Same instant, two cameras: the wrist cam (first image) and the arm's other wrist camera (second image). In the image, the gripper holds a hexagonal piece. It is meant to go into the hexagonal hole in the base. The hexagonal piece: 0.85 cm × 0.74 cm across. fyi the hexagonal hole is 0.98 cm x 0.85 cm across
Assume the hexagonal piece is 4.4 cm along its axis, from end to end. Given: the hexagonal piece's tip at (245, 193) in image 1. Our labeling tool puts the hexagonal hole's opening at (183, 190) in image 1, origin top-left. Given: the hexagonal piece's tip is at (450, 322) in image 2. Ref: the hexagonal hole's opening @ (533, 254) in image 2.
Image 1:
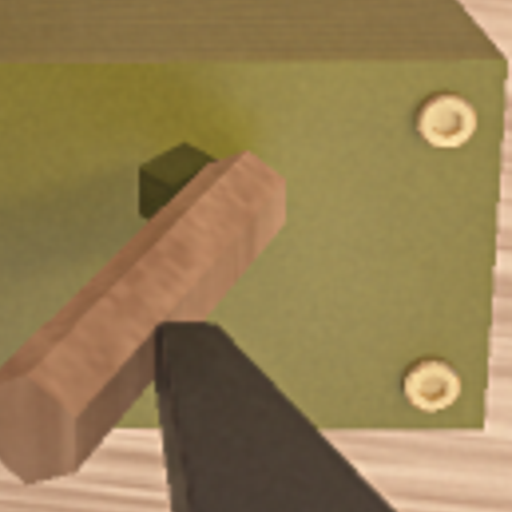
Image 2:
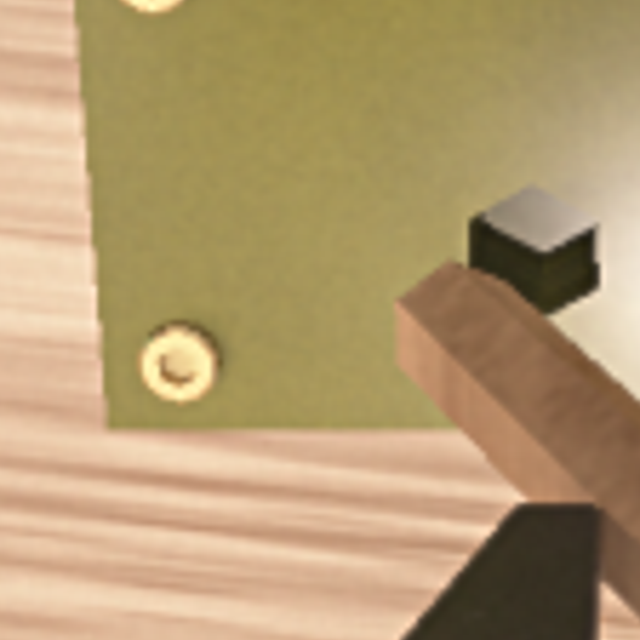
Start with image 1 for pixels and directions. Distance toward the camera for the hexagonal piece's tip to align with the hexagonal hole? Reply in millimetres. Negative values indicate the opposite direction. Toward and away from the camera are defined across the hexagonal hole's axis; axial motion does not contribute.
-0.8
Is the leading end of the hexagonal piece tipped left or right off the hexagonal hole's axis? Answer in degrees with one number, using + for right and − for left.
26
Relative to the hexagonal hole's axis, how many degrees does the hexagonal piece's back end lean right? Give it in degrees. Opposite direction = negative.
-26
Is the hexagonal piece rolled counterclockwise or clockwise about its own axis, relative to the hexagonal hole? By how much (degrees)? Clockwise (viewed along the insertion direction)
1° clockwise
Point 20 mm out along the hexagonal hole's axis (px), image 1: (205, 289)
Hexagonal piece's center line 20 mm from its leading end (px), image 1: (160, 286)
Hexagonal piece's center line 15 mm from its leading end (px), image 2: (548, 415)
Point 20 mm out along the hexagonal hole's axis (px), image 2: (515, 387)
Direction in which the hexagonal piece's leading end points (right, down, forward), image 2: [-0.40, -0.22, 0.89]
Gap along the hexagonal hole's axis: 5.8 mm
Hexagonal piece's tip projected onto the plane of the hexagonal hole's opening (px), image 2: (458, 286)
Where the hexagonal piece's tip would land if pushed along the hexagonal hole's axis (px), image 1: (237, 168)
